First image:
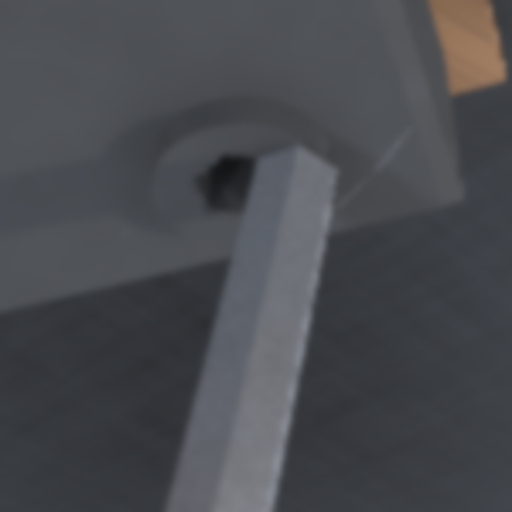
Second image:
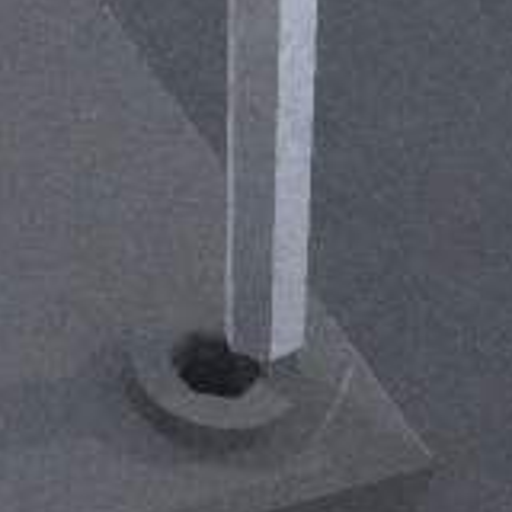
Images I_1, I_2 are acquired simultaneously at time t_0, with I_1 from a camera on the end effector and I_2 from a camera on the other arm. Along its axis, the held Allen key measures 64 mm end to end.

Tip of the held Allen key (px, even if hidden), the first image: (295, 178)
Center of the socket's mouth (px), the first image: (241, 189)
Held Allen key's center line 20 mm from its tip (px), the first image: (259, 338)
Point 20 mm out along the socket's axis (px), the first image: (244, 380)
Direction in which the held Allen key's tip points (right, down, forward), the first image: [0.20, -0.72, 0.66]
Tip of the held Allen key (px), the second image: (264, 340)
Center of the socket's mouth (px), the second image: (215, 363)
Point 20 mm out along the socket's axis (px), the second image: (267, 195)
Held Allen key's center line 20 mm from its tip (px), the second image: (269, 146)
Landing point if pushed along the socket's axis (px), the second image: (261, 348)
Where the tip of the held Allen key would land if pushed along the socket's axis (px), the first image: (295, 170)
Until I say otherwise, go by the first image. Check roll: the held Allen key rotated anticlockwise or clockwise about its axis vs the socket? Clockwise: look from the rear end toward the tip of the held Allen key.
Clockwise
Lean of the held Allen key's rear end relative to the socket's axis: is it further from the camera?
No
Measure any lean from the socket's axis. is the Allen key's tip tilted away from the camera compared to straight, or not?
yes
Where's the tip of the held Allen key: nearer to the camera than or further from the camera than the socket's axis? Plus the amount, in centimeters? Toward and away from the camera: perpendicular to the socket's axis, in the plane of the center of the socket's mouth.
0.20 cm nearer
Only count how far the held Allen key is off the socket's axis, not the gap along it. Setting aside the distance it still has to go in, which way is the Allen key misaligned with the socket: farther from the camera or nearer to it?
Nearer
